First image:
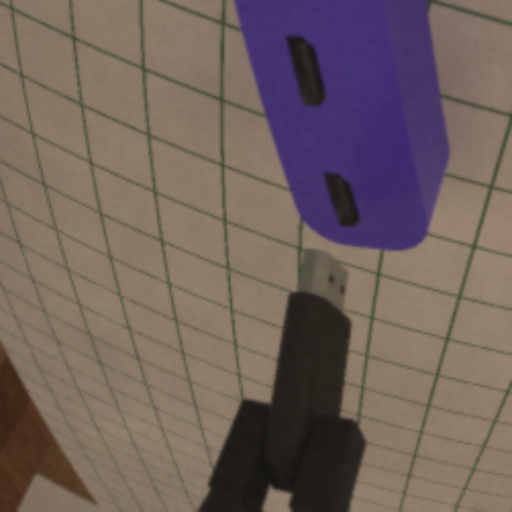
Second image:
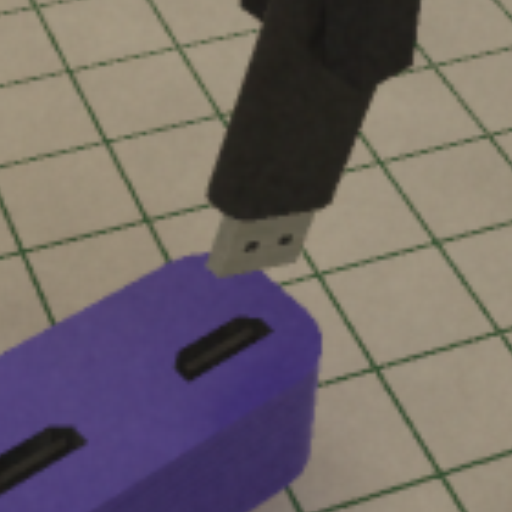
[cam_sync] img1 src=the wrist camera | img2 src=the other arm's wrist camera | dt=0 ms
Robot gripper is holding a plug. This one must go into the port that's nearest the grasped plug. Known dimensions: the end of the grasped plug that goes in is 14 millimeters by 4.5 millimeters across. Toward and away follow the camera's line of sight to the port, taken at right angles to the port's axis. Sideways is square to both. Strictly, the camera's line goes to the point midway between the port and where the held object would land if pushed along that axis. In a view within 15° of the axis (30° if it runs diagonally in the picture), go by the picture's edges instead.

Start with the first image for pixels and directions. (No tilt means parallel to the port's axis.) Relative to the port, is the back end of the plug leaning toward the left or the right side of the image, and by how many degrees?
Toward the right side, 11 degrees
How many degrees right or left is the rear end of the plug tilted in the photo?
11° right.
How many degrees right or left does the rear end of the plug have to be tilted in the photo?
11° left.
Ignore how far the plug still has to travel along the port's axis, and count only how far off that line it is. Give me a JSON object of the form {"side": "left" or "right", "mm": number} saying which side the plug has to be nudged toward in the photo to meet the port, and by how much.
{"side": "left", "mm": 2.0}
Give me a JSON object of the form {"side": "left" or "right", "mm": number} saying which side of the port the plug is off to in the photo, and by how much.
{"side": "right", "mm": 2.0}
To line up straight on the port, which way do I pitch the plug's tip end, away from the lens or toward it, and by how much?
Away from the lens, 19°
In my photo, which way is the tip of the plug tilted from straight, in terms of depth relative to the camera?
Toward the camera
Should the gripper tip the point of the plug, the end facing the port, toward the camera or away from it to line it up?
Away from it
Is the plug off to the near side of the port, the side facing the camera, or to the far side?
far
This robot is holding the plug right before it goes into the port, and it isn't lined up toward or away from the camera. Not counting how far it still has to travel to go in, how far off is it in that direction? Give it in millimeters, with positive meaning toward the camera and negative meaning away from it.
-3.6 mm
